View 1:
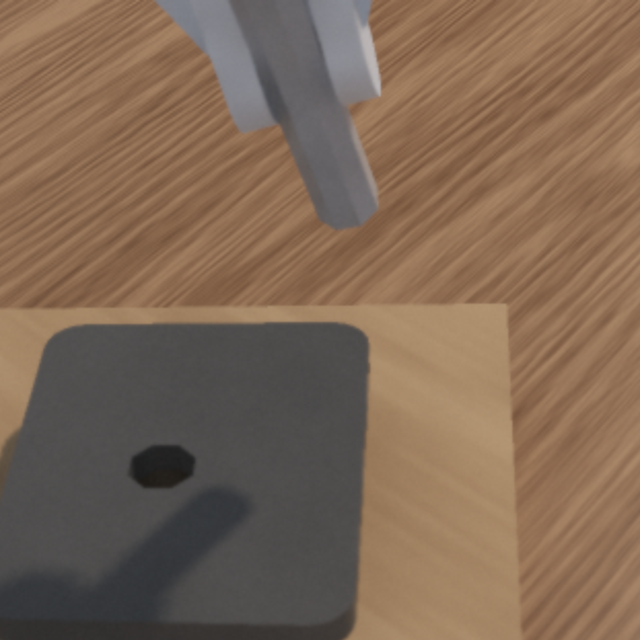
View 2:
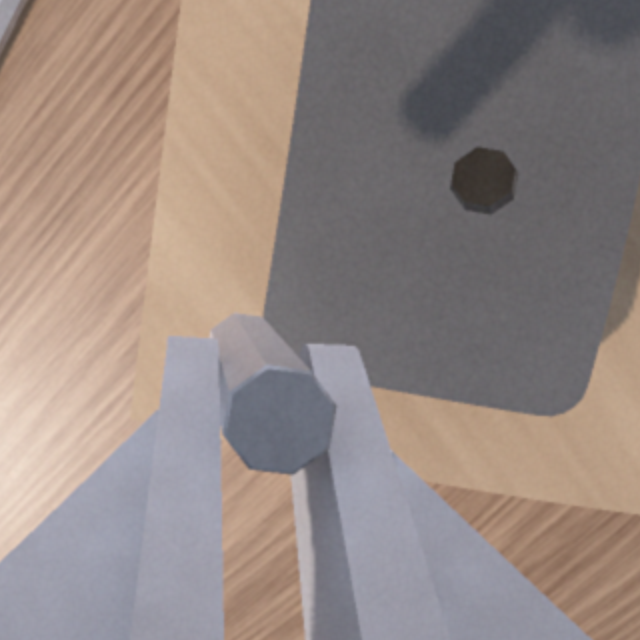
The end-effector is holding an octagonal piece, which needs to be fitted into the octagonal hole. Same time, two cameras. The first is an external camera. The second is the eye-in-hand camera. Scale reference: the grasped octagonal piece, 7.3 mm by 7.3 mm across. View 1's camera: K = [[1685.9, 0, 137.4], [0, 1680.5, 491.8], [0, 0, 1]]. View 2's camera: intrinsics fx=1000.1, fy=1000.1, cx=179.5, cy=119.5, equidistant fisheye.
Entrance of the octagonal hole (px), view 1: (161, 466)
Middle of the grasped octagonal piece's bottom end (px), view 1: (348, 206)
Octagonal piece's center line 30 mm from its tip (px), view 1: (281, 30)
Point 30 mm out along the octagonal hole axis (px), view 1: (135, 272)
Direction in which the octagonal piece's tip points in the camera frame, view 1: [0.34, 0.49, 0.80]
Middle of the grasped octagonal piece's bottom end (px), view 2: (242, 348)
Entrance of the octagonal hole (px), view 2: (484, 181)
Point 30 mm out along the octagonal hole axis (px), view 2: (498, 249)
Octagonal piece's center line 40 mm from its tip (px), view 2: (279, 420)
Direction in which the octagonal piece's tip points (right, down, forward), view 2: [0.00, 0.10, 0.99]
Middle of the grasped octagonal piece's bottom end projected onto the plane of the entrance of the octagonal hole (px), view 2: (282, 268)
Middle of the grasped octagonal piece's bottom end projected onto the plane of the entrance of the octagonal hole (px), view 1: (354, 386)
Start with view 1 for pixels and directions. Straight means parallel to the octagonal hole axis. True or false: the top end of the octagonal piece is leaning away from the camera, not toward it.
False
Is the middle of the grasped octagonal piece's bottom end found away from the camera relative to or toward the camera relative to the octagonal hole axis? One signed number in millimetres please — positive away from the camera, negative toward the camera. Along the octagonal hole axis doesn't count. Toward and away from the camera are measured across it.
+13
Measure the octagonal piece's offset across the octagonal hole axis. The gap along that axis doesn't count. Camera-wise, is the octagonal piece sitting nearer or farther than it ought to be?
farther
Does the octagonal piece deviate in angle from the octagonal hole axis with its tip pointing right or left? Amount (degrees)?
Right, 14°
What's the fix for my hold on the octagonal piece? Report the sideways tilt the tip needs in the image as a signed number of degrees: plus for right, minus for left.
-14°
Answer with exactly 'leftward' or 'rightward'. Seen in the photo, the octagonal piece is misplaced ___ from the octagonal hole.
rightward
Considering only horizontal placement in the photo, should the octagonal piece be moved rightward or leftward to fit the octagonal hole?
It should be moved leftward.
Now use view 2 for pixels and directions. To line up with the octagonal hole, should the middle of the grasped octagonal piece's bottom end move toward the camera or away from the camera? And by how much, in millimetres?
Toward, 17 mm
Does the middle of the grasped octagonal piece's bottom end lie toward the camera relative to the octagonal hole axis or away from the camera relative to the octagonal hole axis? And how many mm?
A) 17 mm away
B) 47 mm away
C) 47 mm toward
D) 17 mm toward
A
